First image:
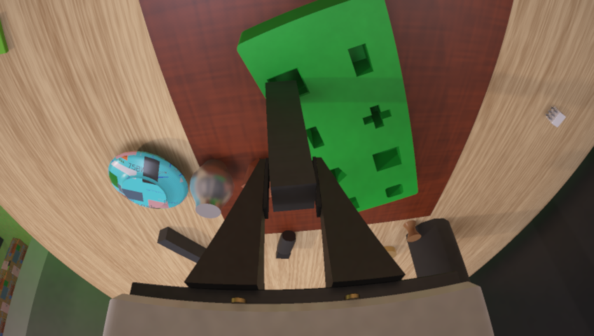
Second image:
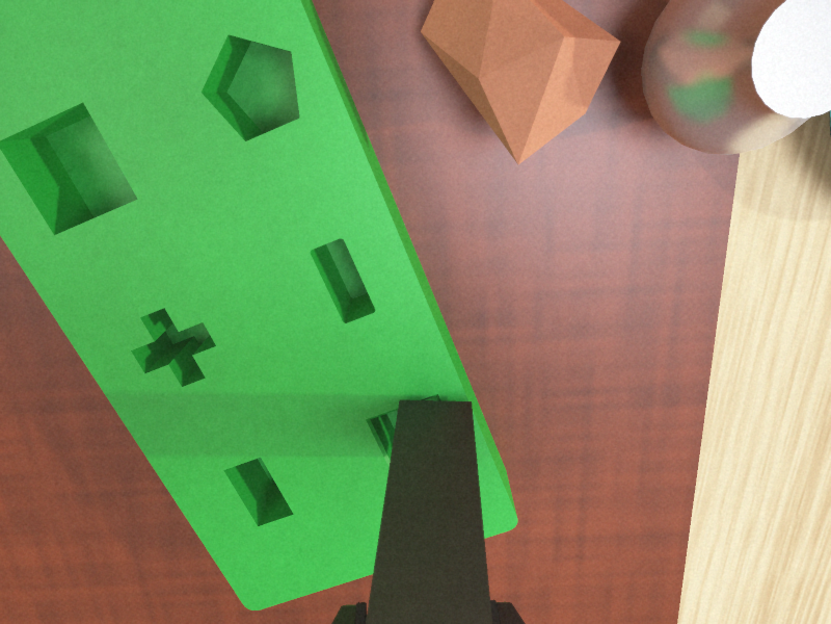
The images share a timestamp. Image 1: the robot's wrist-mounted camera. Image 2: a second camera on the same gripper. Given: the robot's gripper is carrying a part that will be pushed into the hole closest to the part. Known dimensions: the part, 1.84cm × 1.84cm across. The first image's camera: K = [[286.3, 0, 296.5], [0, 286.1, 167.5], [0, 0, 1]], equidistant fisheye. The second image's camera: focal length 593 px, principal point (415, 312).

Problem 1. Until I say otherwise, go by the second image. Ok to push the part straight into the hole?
Not yet. Tilt the part's back end 3 degrees right, pivoting on its tip. Roll it 22 degrees counterclockwise, as seen from its back end. Shift the part 5.0 mm left and 3.4 mm farther from the camera. Then guide it straight in.
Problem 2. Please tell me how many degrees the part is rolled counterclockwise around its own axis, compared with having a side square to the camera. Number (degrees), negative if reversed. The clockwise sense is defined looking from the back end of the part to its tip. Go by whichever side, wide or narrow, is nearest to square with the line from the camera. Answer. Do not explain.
1
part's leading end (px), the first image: (281, 94)
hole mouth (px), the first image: (288, 86)
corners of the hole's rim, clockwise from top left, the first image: (268, 80), (297, 68), (308, 92), (281, 102)
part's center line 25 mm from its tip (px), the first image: (284, 119)
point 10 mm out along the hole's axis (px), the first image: (289, 95)
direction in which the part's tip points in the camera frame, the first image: [-0.11, -0.75, 0.66]
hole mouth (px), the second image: (416, 438)
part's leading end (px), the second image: (434, 432)
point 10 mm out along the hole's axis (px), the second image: (416, 460)
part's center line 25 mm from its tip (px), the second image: (433, 491)
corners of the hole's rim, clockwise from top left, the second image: (369, 421), (436, 397), (461, 454), (397, 476)
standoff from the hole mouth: 2.8 mm
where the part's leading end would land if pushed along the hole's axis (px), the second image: (434, 426)
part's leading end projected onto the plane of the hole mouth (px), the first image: (281, 91)
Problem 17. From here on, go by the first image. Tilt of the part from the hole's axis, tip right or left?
left
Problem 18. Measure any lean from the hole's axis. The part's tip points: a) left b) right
a
